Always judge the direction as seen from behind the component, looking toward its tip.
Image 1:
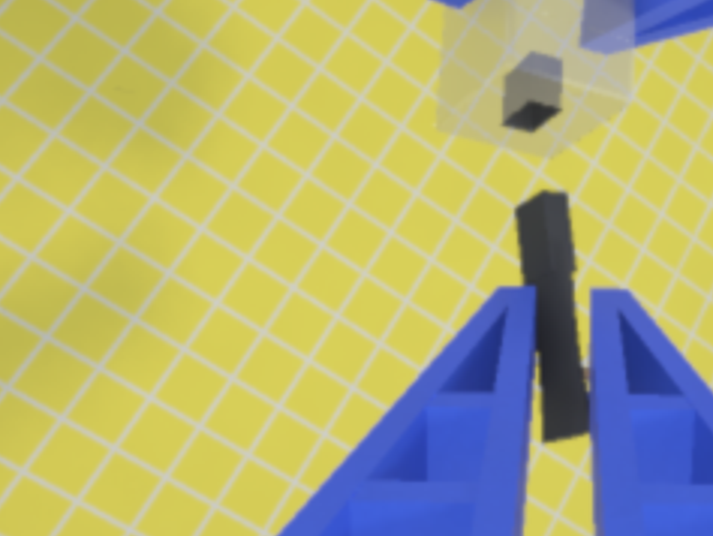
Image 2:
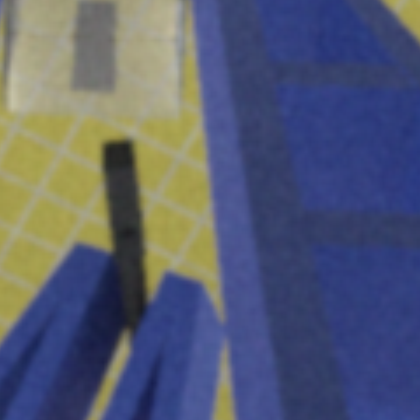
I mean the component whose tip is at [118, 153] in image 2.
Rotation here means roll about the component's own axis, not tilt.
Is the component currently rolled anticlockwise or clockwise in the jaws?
Clockwise
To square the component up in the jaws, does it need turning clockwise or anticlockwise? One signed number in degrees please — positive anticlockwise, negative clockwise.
31
